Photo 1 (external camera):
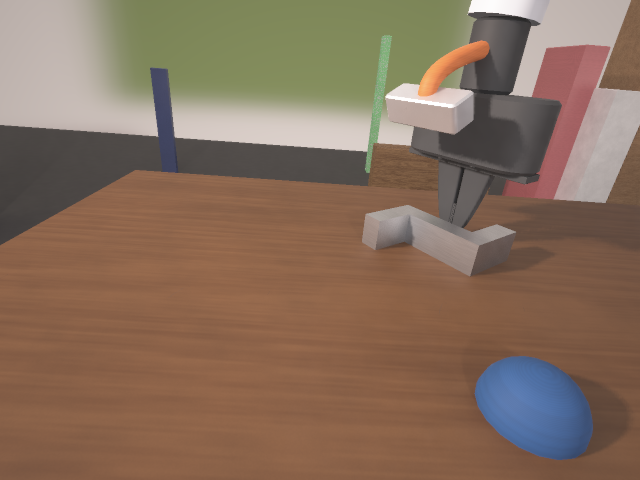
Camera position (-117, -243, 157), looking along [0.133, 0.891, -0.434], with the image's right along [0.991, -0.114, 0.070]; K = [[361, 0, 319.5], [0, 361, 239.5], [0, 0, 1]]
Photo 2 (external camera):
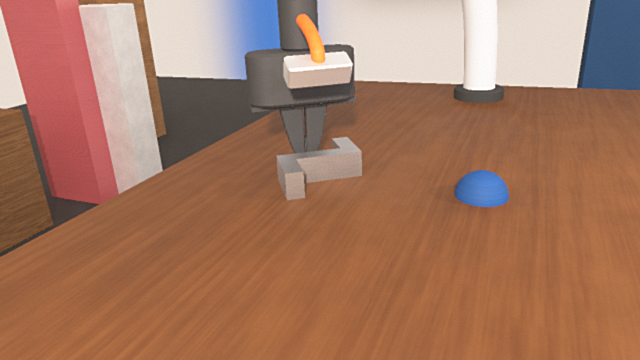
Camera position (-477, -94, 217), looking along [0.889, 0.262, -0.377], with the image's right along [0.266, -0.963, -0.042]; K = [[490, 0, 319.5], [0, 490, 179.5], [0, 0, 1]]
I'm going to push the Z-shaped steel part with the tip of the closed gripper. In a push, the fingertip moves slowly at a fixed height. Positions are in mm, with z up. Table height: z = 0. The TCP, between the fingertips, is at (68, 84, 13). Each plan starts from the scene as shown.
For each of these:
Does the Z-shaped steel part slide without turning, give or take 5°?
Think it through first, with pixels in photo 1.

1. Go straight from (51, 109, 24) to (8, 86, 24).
Center of mass: (436, 237)
Path: (428, 210) to (396, 217)
Looking along the push, its line passes 39 mm right of the center of mass.
Pushing on the right turns it counterclockwise.
Answer: No.

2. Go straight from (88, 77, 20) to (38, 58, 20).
Center of mass: (436, 237)
Path: (472, 226) to (434, 233)
The line of the push goes through the center of mass.
That leaves almost no lever to turn it.
Answer: Yes.
